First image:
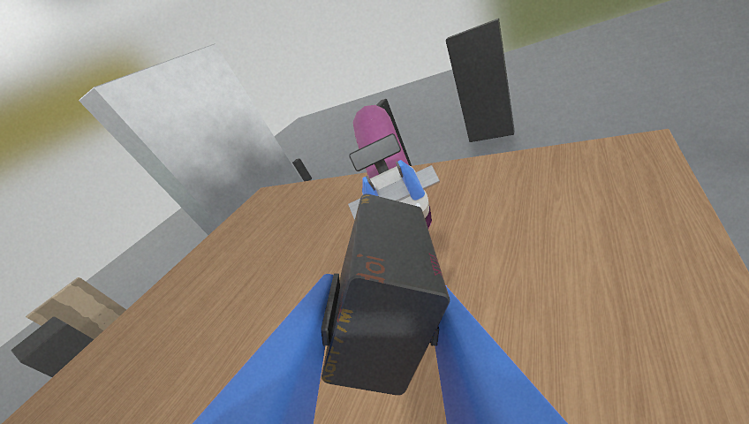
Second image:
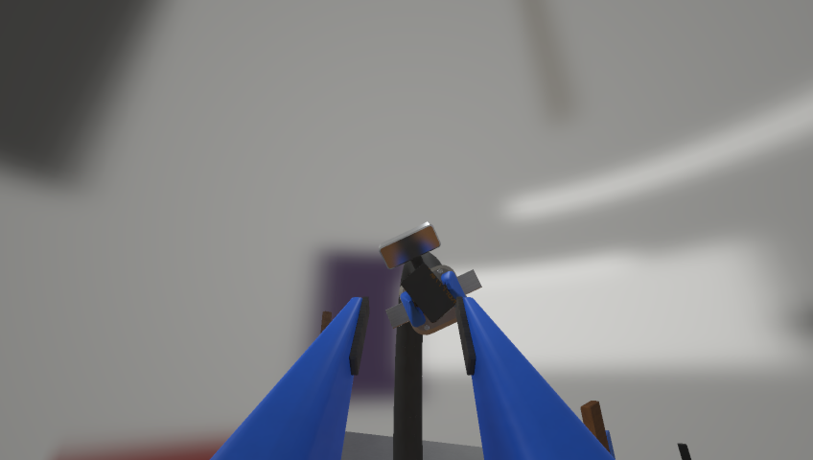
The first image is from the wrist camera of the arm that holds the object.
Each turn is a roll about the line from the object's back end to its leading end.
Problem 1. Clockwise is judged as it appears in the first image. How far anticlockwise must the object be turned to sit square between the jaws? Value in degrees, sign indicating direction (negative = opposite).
+15
